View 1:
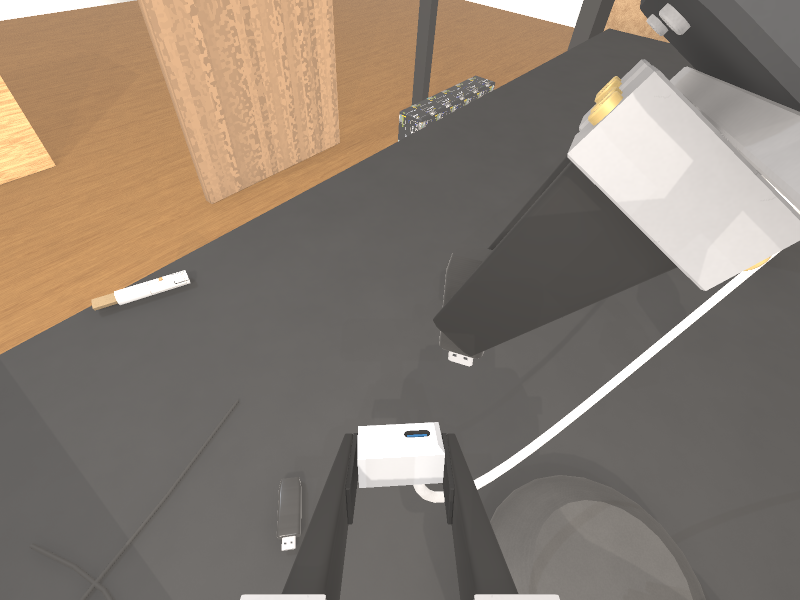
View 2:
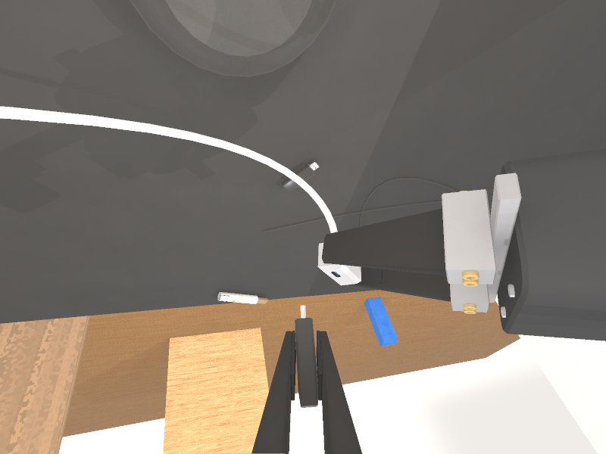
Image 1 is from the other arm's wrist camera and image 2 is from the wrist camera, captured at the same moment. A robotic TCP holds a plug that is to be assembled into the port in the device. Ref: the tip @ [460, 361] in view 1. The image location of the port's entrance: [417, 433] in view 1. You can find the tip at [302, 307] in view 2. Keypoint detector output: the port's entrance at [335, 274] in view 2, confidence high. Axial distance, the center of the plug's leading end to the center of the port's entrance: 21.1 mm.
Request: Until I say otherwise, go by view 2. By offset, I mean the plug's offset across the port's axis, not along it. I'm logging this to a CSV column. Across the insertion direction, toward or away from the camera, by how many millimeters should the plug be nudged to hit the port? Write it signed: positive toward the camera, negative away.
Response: -8.6
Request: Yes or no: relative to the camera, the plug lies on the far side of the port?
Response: No
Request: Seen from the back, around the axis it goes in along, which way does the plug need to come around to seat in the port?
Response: Counterclockwise
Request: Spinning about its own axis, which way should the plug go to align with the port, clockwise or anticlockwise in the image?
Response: It should go anticlockwise.
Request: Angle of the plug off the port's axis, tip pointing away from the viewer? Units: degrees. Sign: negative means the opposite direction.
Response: 3.4
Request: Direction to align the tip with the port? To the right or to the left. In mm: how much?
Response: right, 16.2 mm
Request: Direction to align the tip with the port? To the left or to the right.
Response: right
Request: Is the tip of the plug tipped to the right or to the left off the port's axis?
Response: left
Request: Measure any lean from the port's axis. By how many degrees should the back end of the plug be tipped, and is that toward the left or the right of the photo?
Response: 7.1°, toward the left.
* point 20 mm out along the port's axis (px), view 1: [419, 387]
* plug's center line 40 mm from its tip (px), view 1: [475, 258]
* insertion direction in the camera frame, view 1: [-0.01, 0.87, 0.49]
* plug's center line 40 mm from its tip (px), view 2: [309, 401]
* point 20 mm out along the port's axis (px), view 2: [335, 311]
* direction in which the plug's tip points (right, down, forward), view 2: [-0.06, -0.84, 0.54]
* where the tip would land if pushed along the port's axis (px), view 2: [305, 267]
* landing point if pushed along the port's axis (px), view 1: [455, 408]
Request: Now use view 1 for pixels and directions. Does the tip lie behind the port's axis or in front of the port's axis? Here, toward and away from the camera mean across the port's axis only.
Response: behind
